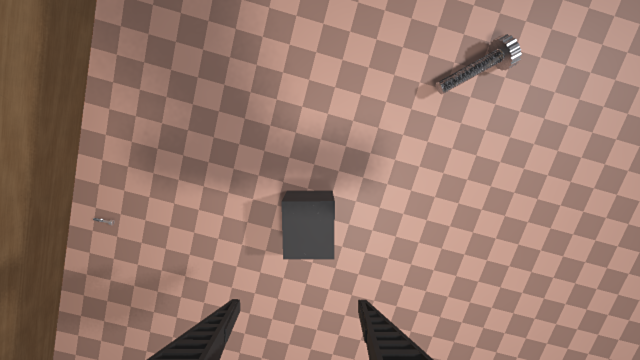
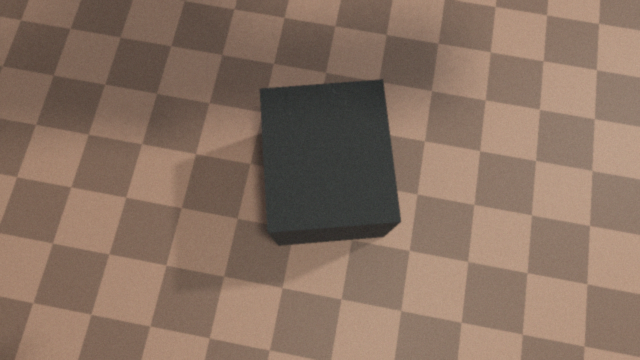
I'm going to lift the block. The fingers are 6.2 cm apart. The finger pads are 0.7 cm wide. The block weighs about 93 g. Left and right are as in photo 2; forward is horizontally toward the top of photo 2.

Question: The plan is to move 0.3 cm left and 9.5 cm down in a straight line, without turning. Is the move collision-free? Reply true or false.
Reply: true
